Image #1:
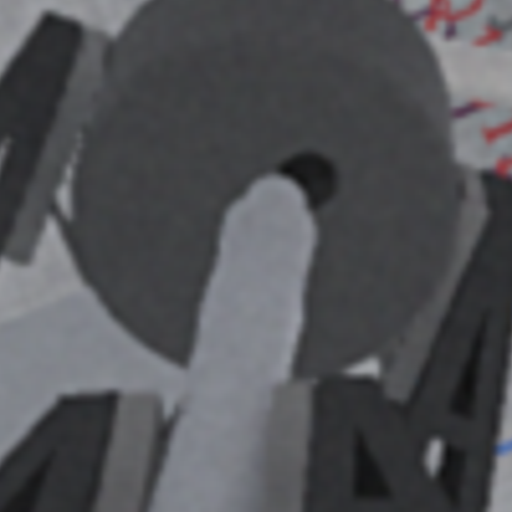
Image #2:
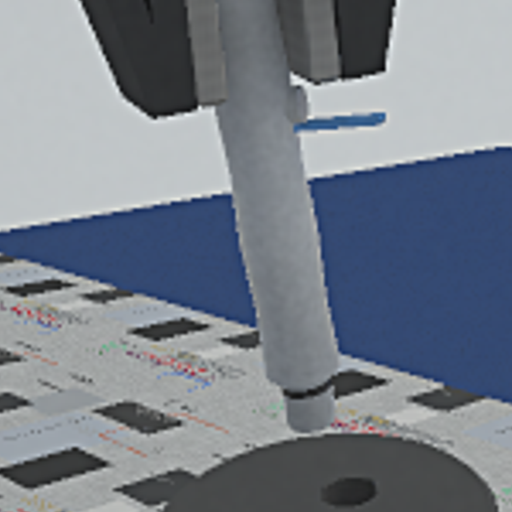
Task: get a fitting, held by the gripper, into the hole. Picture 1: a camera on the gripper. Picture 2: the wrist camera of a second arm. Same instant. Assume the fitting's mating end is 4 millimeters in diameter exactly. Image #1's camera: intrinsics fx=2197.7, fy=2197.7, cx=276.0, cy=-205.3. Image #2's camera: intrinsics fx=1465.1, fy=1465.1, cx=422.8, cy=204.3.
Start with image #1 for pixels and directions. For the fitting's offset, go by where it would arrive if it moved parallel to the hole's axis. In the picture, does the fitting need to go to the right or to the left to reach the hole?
It needs to go to the right.
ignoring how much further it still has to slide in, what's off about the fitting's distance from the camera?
it's too close
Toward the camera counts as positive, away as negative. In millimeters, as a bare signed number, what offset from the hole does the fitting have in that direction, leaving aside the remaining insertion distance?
1.3
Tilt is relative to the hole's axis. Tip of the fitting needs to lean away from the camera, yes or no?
No
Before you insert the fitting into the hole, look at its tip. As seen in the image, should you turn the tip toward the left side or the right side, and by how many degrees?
The left side, 3 degrees
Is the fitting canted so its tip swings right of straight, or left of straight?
Right
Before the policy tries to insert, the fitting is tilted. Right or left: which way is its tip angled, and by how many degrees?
Right, 3 degrees
